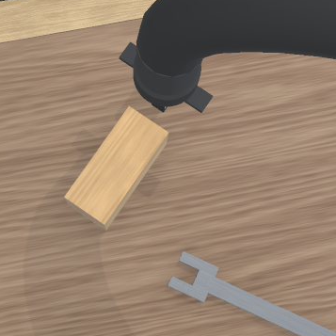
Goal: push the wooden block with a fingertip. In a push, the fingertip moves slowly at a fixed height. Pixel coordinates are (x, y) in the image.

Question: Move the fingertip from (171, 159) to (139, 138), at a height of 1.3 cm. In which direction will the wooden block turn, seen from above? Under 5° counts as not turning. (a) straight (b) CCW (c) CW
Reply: b
